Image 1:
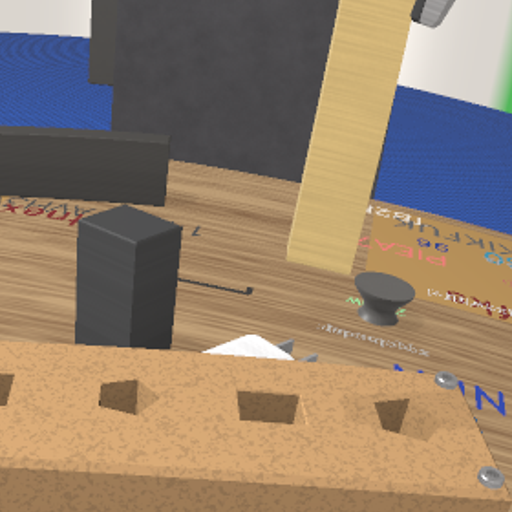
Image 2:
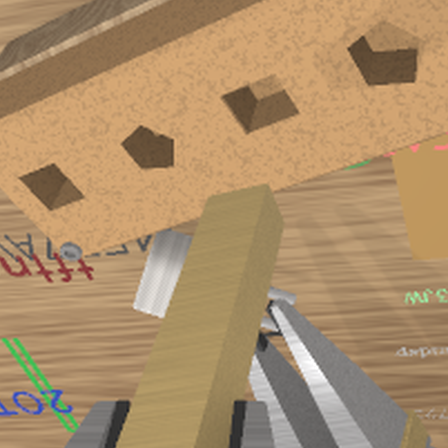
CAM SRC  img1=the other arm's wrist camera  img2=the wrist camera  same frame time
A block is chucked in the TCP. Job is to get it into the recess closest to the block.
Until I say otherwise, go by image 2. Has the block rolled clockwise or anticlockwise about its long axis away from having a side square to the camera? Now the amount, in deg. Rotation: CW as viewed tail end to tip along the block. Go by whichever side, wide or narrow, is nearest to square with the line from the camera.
anticlockwise, 35°
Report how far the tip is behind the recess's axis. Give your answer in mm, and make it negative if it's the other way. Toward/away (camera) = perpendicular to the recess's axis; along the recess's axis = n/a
-2.6
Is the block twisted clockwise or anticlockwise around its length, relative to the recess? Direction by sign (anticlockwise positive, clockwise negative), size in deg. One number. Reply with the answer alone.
-9
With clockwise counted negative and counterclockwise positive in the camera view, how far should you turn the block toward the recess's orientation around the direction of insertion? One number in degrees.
+9°
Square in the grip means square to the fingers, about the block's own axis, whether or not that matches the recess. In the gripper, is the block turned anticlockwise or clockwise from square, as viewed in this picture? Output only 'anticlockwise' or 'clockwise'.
anticlockwise
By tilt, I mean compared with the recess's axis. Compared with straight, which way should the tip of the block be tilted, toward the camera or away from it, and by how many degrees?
Toward the camera, 7°
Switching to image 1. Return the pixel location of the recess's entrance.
(271, 406)
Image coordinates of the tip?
(317, 261)
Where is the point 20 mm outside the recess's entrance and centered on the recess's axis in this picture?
(284, 340)
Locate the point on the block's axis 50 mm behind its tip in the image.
(365, 51)
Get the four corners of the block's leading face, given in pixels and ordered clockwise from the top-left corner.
(286, 247), (346, 261), (349, 276), (286, 261)
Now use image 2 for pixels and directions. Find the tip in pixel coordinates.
(247, 208)
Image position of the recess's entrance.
(260, 105)
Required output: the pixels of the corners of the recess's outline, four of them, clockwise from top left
(221, 96), (274, 75), (300, 114), (247, 134)
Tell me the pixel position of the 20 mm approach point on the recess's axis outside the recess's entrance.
(247, 152)
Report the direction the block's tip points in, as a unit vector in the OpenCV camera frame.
[0.11, -0.60, 0.79]
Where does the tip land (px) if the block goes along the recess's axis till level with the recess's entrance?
(275, 101)
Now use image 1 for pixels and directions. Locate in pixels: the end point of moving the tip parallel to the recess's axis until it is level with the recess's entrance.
(287, 408)
